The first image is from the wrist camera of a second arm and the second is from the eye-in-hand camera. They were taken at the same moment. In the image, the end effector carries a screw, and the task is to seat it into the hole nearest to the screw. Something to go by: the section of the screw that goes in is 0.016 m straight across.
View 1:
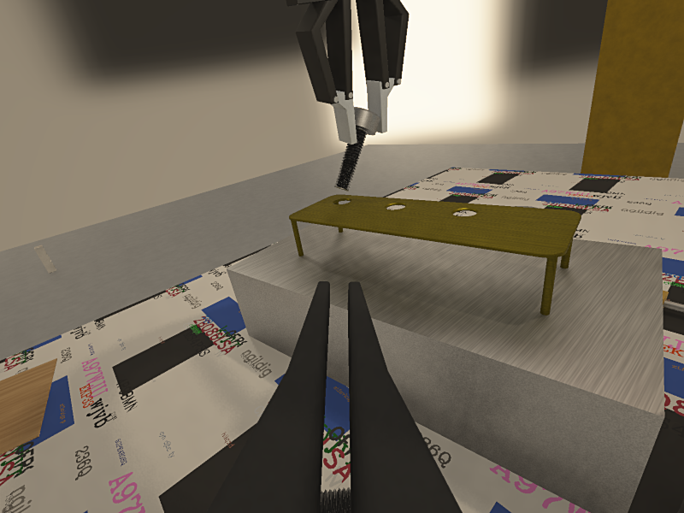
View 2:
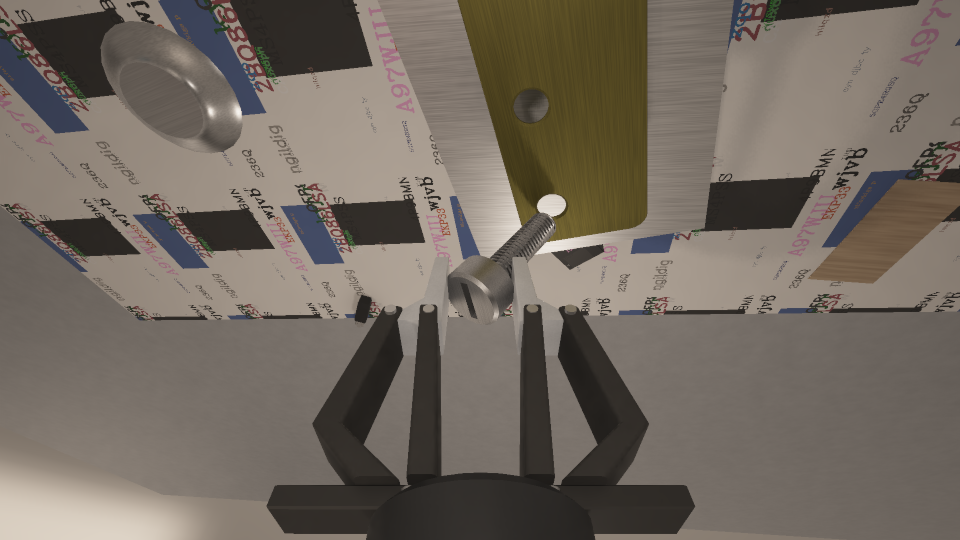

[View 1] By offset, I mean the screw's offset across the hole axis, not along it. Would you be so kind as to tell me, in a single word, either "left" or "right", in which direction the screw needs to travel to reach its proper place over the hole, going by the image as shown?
left
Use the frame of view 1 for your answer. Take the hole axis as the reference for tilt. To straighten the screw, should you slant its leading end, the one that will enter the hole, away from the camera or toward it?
away
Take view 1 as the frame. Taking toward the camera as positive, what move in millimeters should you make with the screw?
6 mm
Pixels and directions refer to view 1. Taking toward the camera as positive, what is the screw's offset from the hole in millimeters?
-6 mm
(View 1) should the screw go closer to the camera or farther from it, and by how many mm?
closer to the camera, 6 mm
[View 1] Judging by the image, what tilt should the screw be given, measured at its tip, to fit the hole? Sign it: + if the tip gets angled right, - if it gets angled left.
26.6°
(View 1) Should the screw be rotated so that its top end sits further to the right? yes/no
no
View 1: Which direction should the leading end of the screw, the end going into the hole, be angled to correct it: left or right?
right
